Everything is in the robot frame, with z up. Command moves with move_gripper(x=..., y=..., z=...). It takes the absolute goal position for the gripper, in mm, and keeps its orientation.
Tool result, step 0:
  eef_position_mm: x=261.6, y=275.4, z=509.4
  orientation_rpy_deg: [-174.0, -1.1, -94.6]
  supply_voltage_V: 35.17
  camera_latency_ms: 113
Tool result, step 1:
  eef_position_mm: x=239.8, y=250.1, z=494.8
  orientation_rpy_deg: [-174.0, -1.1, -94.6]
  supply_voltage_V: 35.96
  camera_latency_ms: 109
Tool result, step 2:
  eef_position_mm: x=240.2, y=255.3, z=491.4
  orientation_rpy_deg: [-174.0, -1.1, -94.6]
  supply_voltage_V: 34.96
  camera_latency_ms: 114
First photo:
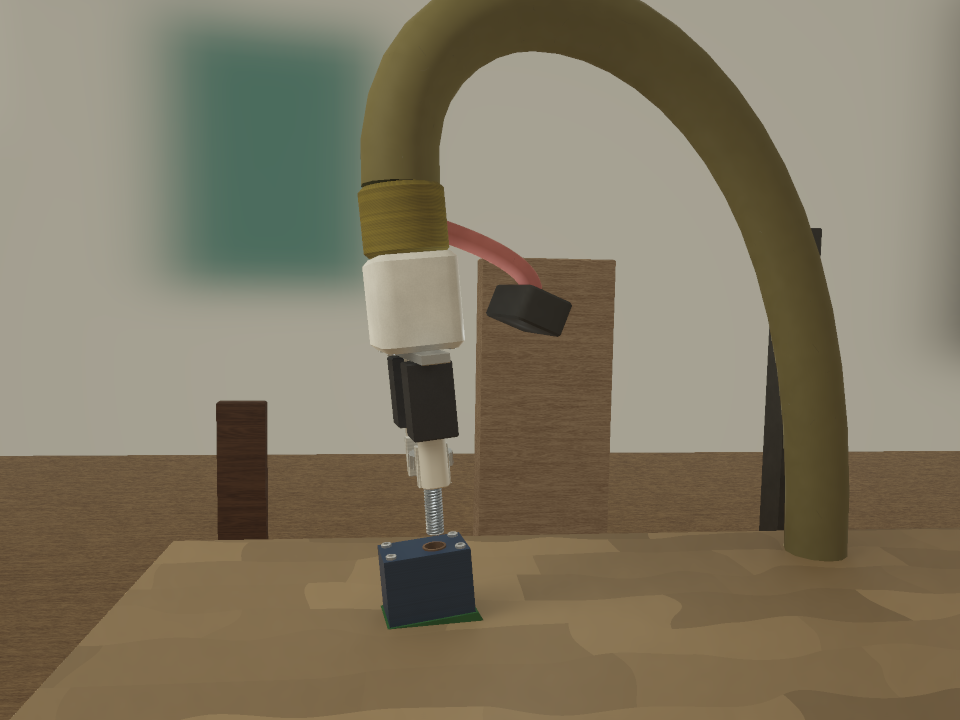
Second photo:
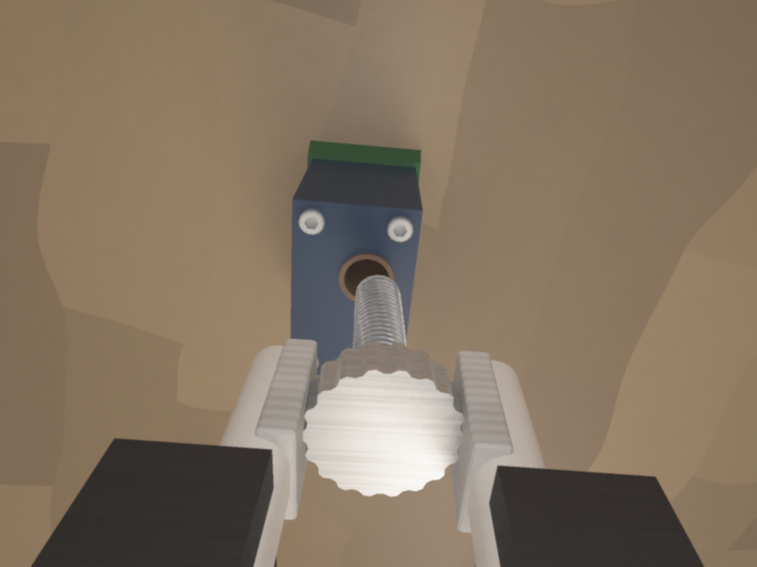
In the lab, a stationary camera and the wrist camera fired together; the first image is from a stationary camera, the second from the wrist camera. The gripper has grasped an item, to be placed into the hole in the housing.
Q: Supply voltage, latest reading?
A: 34.96 V
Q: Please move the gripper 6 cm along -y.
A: move_gripper(x=240.2, y=195.3, z=491.4)
